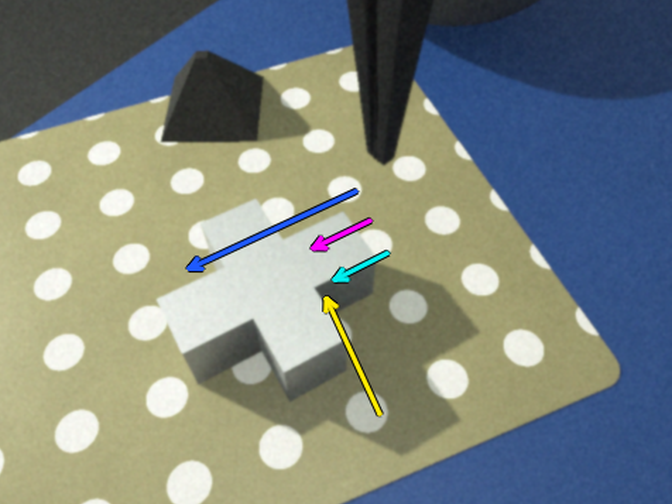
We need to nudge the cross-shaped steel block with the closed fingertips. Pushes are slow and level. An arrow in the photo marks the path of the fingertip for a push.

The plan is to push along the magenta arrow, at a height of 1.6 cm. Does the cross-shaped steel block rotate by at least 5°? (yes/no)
yes

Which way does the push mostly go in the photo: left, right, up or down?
left
